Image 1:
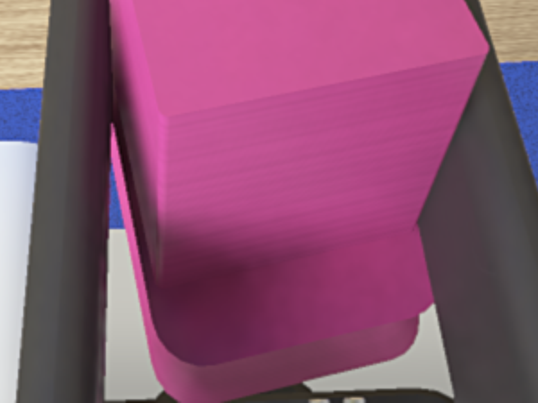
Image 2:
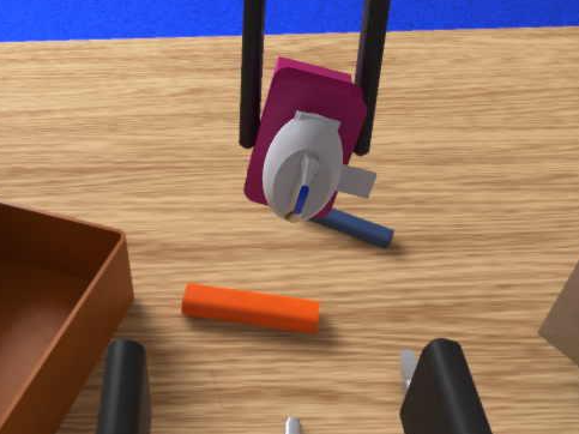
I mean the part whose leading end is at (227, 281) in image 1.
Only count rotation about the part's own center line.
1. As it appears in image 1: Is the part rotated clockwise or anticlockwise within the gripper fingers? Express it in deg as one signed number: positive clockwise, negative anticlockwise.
-12
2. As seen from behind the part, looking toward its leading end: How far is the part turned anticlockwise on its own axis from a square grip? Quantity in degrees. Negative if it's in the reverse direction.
12
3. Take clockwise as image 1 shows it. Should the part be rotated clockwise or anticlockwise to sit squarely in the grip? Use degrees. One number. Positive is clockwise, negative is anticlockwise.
12
